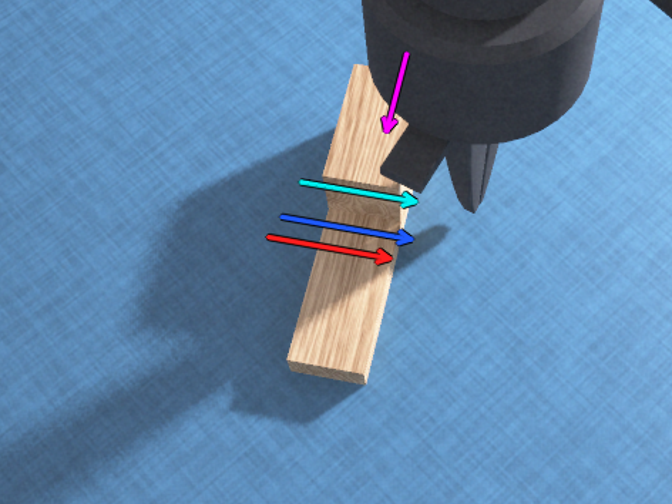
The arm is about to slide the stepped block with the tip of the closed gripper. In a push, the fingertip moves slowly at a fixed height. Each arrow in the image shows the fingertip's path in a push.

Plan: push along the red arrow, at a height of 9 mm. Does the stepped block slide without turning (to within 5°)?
No
